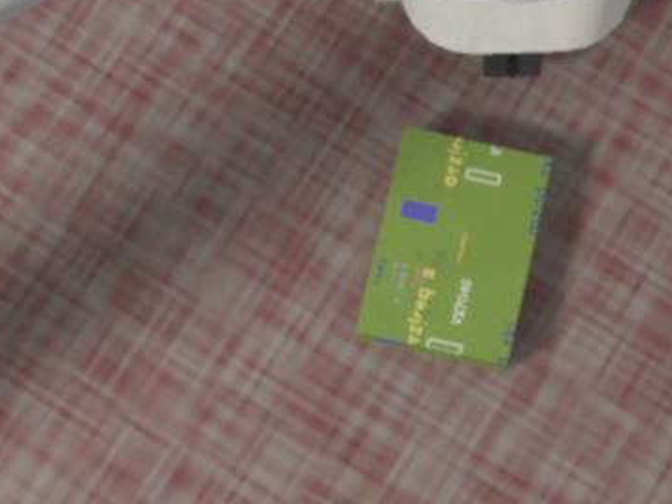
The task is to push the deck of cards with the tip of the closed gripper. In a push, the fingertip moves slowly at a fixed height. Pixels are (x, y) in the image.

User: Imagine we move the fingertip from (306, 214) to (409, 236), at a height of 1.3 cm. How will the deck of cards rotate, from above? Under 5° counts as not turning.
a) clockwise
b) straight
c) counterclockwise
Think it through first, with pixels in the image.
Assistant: In the image, it goes mostly right.
The center of mass is at (455, 248).
The push's line passes through the center of mass.
Pushing right, through the center of mass, slides it with almost no turn.
Answer: b
